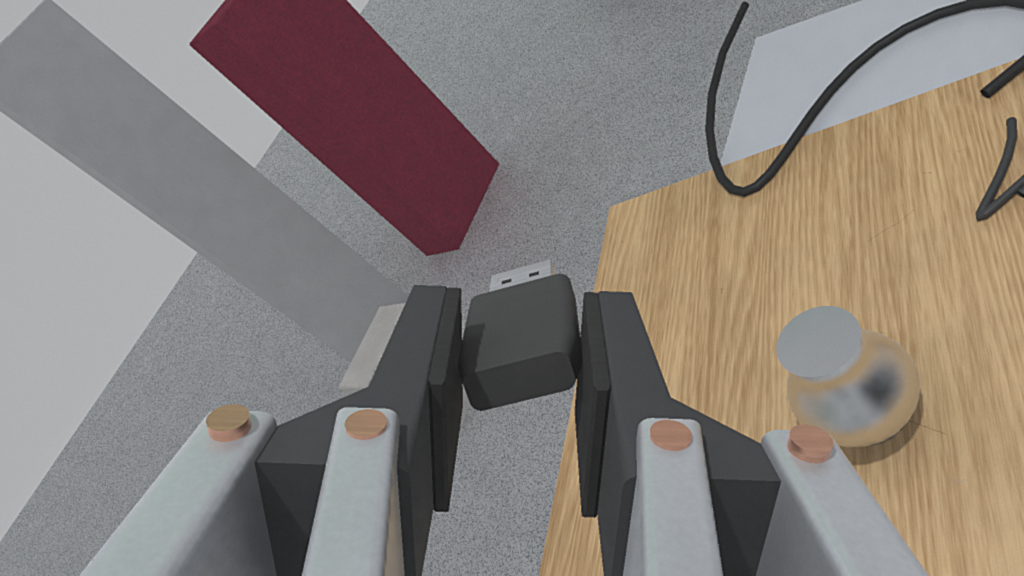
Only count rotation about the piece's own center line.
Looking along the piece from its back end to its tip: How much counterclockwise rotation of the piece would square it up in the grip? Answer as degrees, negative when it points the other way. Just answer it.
-18.1
